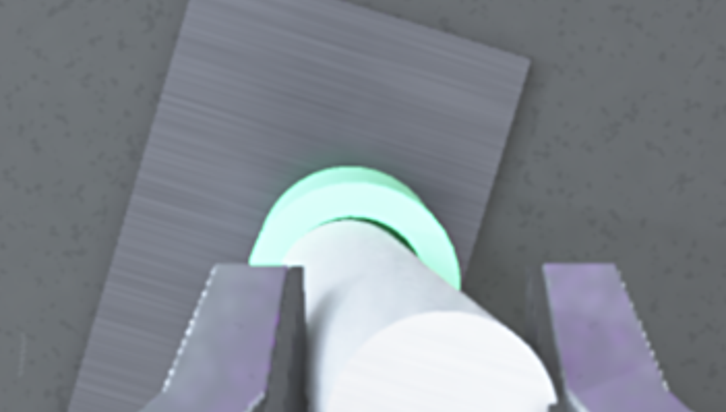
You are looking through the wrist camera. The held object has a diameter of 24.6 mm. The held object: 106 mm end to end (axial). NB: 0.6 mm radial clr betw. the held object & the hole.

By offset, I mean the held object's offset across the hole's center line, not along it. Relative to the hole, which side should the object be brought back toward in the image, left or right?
Right
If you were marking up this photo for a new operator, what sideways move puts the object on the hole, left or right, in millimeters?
Right, 1.3 mm
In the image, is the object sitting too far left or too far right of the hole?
Left
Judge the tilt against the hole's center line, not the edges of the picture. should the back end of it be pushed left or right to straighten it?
left
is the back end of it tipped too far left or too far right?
right
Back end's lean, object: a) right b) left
a
